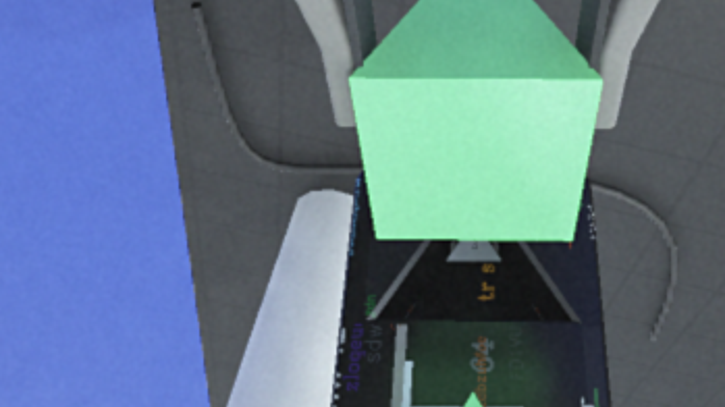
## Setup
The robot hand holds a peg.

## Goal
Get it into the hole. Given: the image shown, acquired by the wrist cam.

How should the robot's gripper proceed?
It's lined up and straight, so guide it straight in.
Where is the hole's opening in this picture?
[474, 266]
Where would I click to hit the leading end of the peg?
[474, 192]
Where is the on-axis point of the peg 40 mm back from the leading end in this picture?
[475, 41]
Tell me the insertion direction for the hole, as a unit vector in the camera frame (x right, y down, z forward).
[0.01, 0.59, 0.81]
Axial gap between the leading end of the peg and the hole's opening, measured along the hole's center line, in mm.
28.3 mm
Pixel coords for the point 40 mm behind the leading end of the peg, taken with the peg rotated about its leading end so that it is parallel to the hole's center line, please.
[475, 41]
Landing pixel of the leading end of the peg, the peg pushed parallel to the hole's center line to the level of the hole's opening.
[474, 266]
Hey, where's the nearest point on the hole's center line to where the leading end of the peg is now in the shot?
[474, 192]
